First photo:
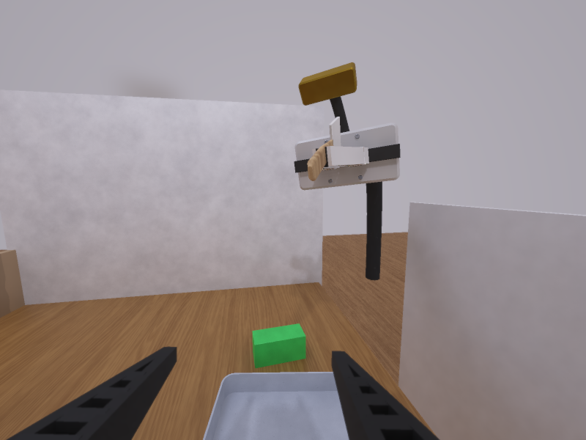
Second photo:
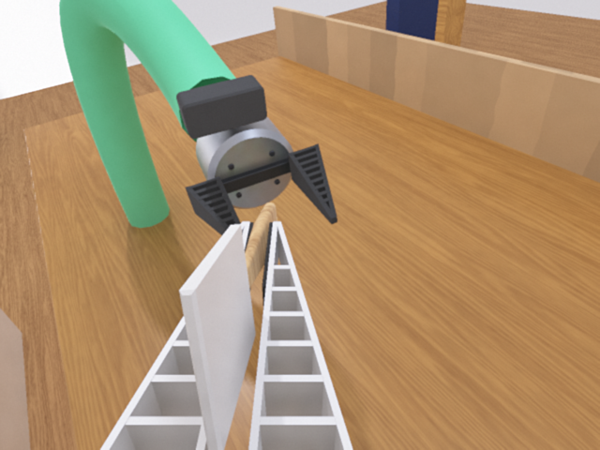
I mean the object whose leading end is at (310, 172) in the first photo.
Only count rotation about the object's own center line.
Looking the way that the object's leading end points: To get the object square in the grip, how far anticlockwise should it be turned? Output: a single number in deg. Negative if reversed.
-5
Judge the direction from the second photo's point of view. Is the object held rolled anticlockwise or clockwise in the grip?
anticlockwise
